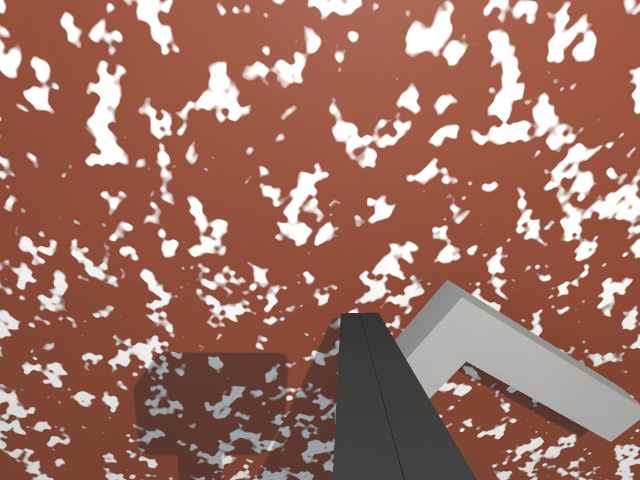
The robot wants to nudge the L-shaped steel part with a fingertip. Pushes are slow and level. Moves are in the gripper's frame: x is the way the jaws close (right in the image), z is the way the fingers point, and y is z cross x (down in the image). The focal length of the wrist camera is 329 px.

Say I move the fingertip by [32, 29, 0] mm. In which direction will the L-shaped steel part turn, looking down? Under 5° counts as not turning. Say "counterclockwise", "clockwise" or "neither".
counterclockwise
